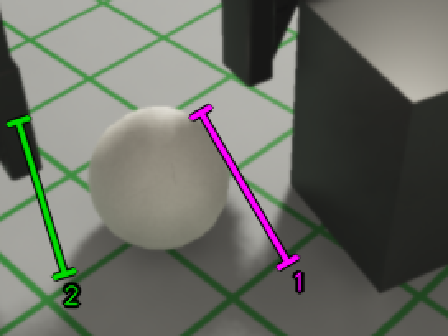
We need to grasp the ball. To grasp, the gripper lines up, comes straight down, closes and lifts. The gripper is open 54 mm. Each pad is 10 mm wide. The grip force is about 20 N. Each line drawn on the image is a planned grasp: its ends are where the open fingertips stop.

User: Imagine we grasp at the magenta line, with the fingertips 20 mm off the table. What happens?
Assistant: A finger catches its edge, and pushes it aside.
